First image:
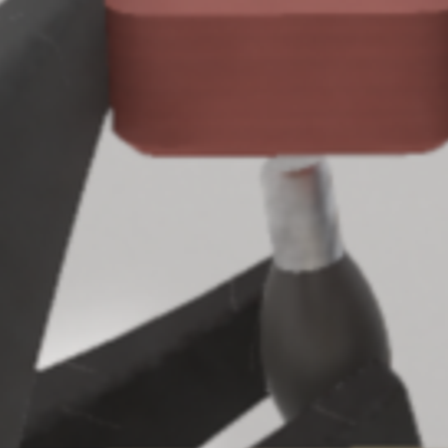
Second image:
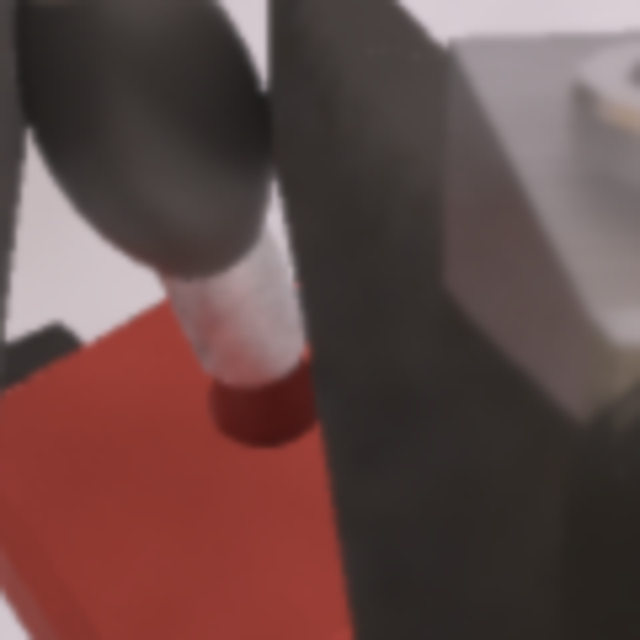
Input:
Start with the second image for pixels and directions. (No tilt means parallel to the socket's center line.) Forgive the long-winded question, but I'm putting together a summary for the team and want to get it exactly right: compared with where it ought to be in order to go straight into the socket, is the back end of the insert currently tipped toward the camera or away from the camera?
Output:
Away
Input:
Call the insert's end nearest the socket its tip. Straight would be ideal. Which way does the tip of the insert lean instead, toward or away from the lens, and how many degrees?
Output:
Toward the lens, 5°
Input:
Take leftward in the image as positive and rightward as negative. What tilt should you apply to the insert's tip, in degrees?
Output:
11°
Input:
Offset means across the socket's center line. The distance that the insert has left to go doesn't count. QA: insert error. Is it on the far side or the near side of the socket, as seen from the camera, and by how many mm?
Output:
Near side, 2.9 mm
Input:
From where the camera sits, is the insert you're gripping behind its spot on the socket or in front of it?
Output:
In front
